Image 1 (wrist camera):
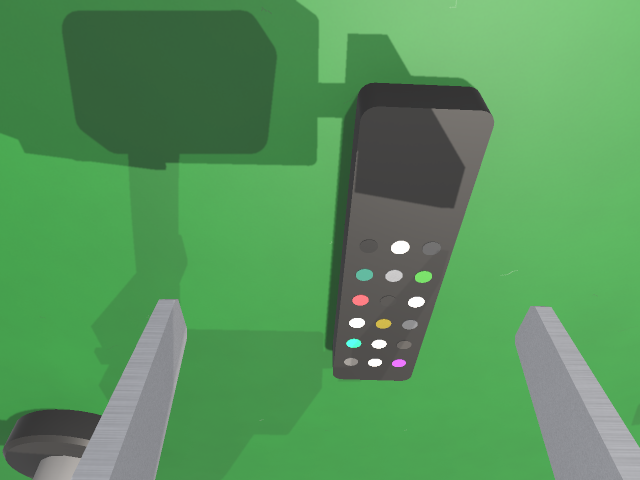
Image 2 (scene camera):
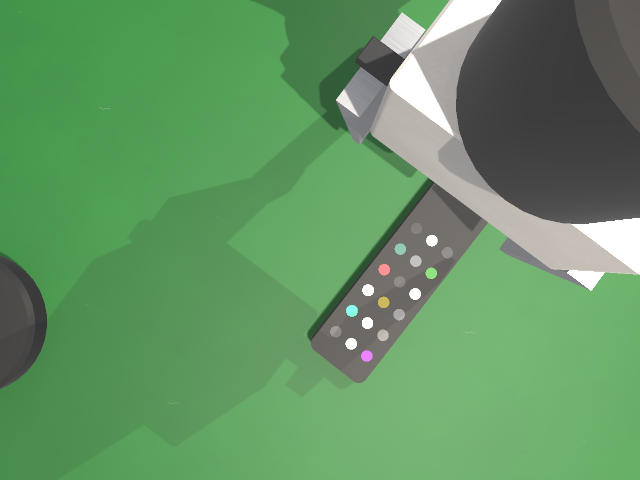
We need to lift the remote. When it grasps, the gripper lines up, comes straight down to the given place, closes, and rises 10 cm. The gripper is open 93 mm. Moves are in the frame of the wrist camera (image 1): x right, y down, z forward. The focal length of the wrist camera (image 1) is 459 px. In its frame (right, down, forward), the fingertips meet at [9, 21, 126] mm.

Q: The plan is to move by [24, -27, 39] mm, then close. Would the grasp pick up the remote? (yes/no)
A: no

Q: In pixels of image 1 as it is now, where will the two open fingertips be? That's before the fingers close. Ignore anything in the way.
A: [282, 222] and [541, 227]
